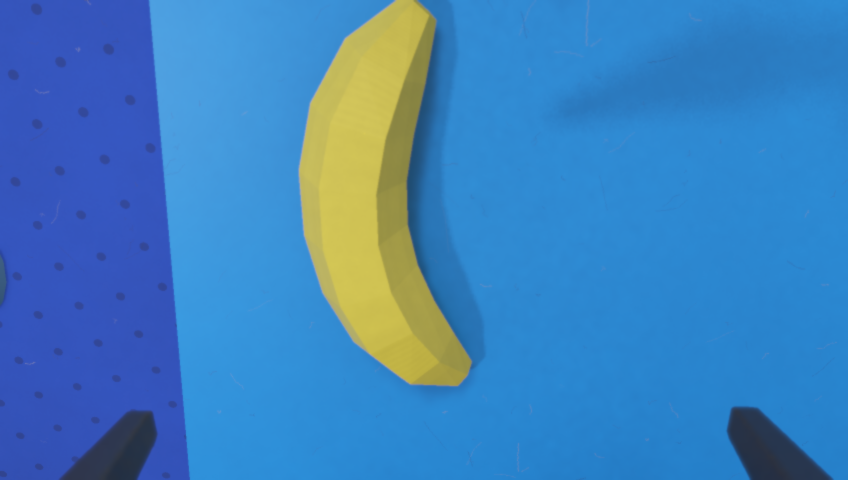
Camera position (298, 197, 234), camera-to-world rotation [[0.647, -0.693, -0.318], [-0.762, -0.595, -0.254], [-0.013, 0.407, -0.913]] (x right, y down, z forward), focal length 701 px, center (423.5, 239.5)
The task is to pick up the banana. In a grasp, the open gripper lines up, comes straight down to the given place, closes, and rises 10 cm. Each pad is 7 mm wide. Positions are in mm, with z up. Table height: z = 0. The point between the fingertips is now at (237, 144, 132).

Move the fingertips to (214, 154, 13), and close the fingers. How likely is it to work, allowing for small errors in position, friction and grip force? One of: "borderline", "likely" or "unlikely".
likely
